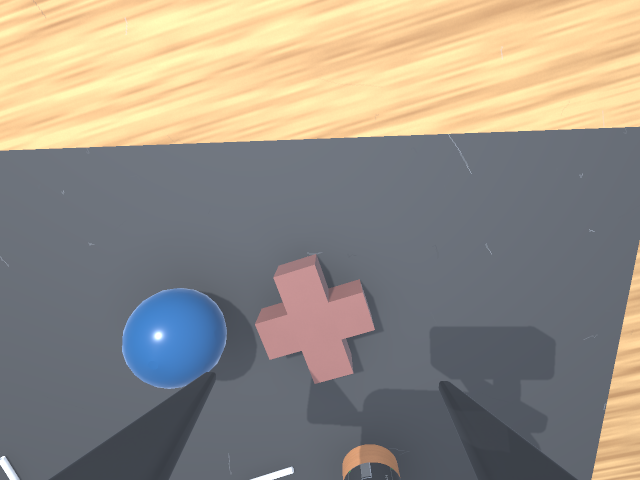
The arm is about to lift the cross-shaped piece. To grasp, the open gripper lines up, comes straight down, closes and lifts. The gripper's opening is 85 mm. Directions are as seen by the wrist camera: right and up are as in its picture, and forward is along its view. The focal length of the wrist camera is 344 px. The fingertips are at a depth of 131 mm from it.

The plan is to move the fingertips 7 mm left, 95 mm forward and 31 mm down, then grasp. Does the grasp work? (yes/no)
no

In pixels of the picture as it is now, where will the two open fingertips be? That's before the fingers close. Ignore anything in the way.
[249, 367] and [378, 372]
